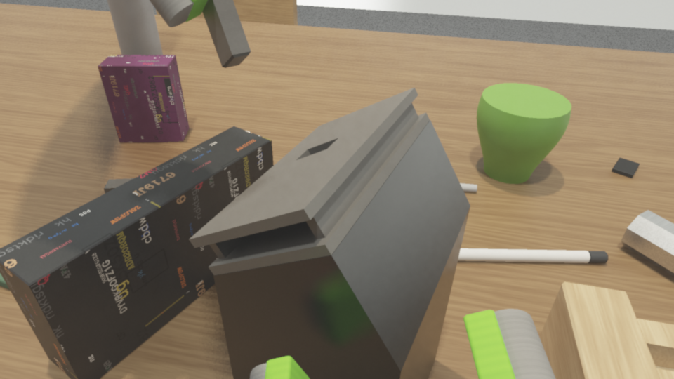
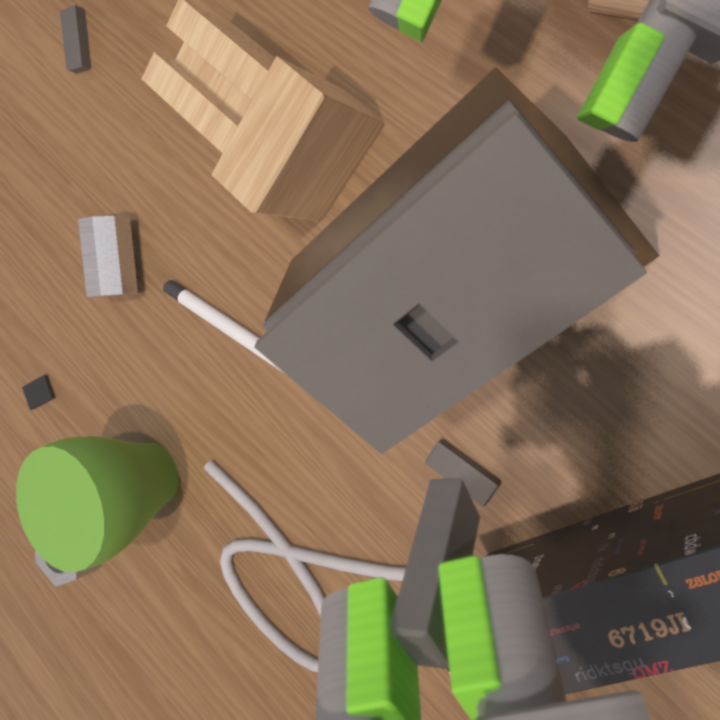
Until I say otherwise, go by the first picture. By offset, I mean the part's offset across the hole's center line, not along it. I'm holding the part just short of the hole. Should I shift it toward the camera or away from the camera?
I should shift it toward the camera.
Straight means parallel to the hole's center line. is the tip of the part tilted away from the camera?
no
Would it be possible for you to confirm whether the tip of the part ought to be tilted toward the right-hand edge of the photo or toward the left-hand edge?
It ought to be tilted toward the right-hand edge.
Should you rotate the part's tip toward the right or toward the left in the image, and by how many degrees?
Toward the right, 11°
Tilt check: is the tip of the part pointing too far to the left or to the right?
left
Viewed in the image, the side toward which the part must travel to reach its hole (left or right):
Right
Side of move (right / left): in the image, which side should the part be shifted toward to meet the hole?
Right
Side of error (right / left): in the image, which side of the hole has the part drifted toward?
Left
